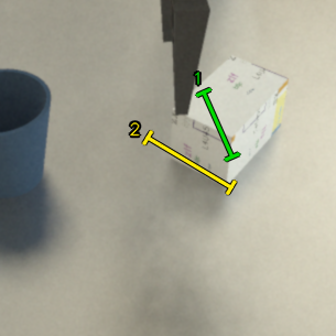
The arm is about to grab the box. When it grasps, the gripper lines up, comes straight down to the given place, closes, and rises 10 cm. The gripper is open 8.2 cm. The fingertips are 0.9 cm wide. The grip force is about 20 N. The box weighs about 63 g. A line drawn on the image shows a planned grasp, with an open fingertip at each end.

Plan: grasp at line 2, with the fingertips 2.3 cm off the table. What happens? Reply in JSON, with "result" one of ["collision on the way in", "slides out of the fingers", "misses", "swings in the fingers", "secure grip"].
{"result": "misses"}
